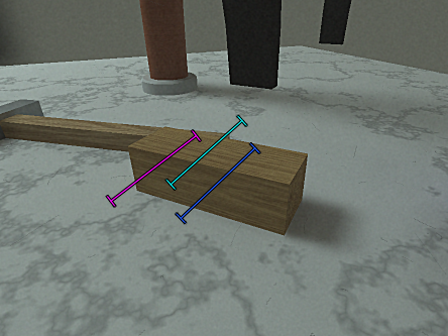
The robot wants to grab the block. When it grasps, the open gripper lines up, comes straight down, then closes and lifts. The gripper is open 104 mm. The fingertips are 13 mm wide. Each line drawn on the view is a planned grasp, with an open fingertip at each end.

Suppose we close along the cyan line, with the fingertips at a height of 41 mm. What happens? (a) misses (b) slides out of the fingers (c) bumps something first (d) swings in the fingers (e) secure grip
a
